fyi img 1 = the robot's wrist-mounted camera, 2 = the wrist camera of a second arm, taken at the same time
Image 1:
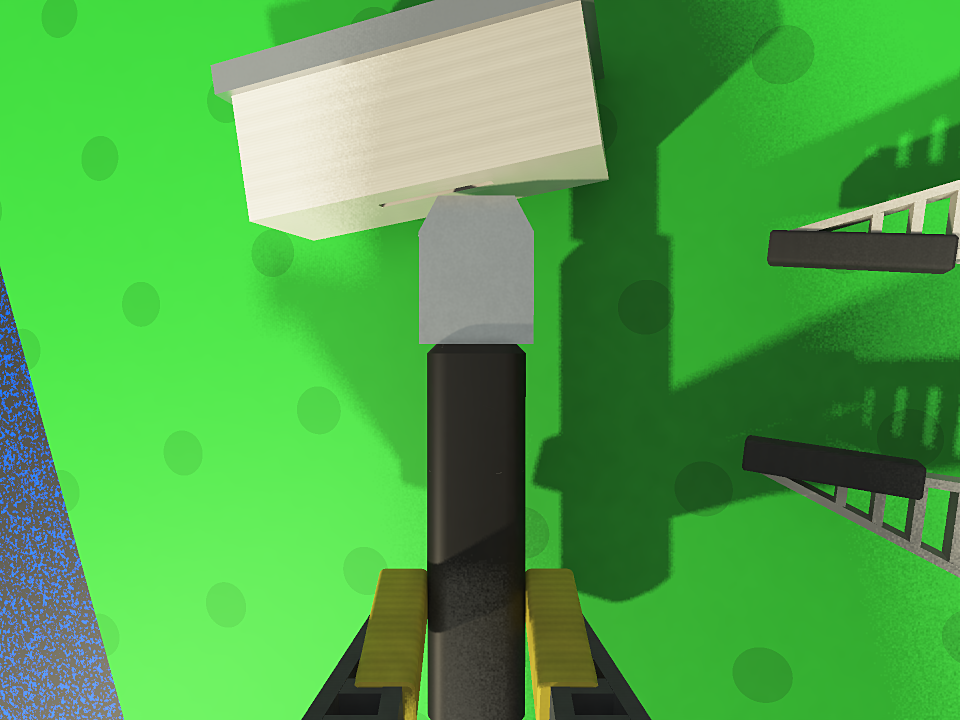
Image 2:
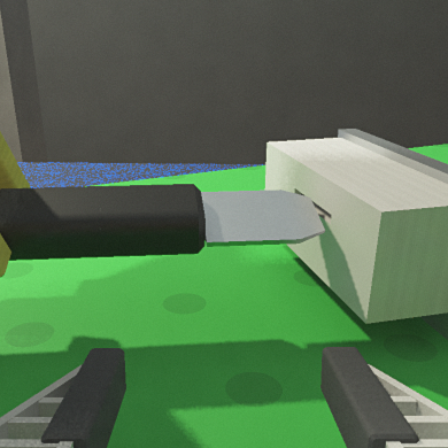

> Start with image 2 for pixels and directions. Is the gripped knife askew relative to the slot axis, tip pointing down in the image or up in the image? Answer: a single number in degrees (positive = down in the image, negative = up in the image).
3

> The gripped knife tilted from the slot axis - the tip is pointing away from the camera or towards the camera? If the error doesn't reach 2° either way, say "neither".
Towards

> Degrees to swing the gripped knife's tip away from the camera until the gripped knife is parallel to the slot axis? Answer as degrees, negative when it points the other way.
8

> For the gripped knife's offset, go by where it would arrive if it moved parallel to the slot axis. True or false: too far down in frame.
True

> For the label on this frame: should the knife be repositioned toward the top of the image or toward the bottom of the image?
Top

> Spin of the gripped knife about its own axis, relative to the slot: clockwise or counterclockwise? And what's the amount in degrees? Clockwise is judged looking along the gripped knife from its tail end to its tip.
Clockwise, 14°

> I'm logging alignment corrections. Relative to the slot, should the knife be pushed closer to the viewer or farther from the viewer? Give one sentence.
It should be pushed farther from the viewer.

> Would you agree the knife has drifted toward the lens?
Yes

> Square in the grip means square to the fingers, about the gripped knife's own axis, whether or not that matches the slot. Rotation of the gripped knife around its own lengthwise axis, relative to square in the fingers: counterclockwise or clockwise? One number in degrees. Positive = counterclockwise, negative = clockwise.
0

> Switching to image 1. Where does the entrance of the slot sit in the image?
[435, 194]

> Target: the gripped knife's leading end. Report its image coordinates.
[476, 196]

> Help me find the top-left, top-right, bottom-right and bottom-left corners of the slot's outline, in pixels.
[378, 204], [491, 180], [493, 183], [382, 207]

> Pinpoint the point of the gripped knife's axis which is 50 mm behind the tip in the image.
[476, 419]

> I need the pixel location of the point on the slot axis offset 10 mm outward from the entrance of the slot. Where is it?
[441, 237]

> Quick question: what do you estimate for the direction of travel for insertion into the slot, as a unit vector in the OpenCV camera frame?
[-0.14, -0.99, 0.00]

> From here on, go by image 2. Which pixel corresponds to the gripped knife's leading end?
[317, 214]

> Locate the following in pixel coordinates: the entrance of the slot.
[311, 205]

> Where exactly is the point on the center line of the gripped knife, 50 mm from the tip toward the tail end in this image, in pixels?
[142, 219]

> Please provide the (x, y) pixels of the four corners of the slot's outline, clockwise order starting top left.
[294, 188], [331, 214], [330, 224], [294, 196]

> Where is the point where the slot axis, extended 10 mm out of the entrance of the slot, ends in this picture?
[280, 207]

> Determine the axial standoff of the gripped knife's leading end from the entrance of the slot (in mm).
2 mm

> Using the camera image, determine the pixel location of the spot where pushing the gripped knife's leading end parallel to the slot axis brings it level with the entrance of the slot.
[325, 213]

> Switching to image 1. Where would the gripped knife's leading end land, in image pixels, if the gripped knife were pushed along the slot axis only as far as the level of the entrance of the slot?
[474, 185]
